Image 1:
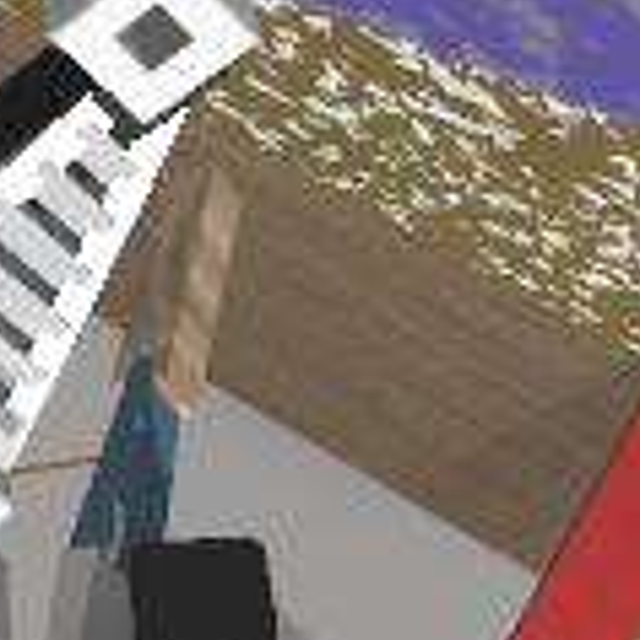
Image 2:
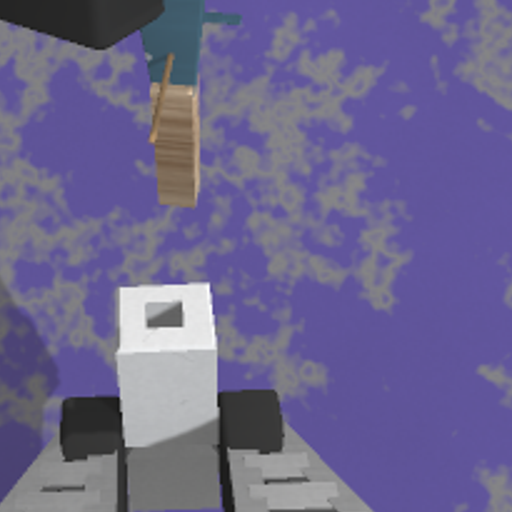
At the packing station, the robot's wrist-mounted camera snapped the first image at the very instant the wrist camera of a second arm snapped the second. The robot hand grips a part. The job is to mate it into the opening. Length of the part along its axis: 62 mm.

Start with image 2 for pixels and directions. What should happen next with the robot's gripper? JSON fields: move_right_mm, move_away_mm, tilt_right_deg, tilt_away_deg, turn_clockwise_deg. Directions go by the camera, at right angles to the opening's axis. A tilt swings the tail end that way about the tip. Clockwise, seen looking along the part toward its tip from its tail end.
{"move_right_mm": -2.3, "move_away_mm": -0.6, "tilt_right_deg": 0, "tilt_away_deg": 19, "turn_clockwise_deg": -13}
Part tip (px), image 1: (203, 186)
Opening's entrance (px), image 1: (153, 38)
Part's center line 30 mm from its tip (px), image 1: (112, 573)
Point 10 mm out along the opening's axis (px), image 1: (165, 115)
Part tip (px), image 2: (179, 192)
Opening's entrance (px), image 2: (164, 314)
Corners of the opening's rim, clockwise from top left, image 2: (144, 302), (182, 301), (184, 326), (145, 328)
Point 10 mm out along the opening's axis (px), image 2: (160, 245)
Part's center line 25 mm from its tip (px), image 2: (171, 18)
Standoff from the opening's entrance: 16.4 mm
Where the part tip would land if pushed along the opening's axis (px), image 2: (184, 310)
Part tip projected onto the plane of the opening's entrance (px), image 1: (180, 54)
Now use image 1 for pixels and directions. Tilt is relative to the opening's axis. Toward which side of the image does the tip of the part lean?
Right
